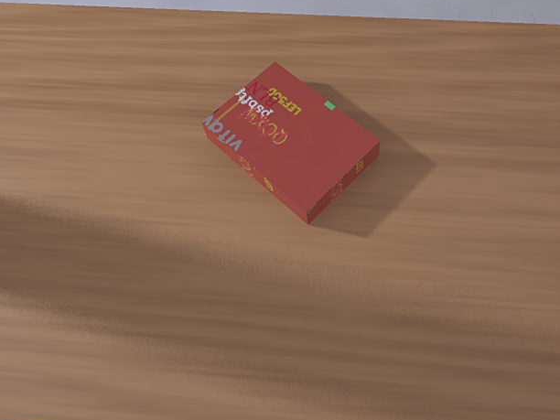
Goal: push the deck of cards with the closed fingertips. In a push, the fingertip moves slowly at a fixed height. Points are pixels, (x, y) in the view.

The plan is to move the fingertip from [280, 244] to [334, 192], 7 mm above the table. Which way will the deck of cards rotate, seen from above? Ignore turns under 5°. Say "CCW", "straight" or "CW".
CCW
